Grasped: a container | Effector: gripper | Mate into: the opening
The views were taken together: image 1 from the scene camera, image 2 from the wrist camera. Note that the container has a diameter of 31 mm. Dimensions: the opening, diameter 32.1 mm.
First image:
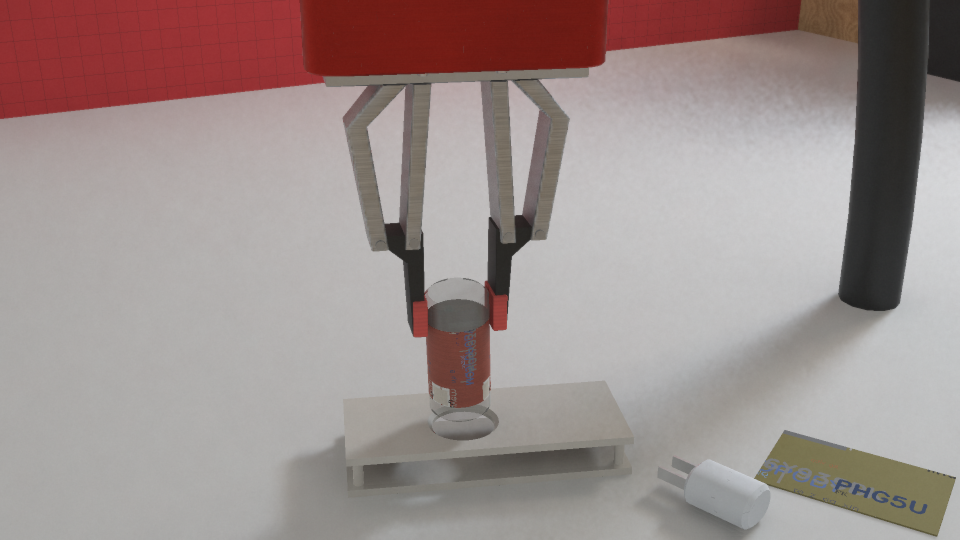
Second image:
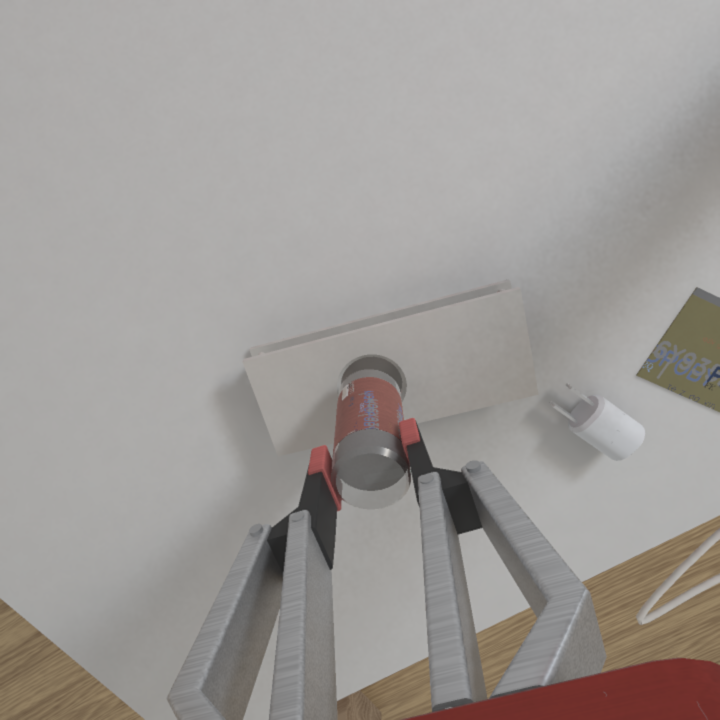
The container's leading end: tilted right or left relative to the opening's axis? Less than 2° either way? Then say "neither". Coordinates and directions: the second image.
neither
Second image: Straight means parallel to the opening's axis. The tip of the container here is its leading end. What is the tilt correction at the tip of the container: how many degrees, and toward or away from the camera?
5° away from the camera
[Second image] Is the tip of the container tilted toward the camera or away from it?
toward
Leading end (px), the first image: (460, 405)
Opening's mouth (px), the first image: (463, 421)
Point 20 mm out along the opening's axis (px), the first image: (463, 386)
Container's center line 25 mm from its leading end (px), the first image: (458, 364)
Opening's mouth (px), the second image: (371, 387)
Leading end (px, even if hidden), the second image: (369, 395)
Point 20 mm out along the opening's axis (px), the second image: (372, 404)
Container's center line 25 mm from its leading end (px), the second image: (369, 422)
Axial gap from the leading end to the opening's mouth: 9 mm
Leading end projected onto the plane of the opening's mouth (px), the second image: (368, 387)
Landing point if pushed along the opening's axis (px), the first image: (460, 421)
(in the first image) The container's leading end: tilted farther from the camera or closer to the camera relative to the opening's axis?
Farther
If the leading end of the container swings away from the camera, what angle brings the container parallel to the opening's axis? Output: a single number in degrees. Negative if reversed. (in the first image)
-5
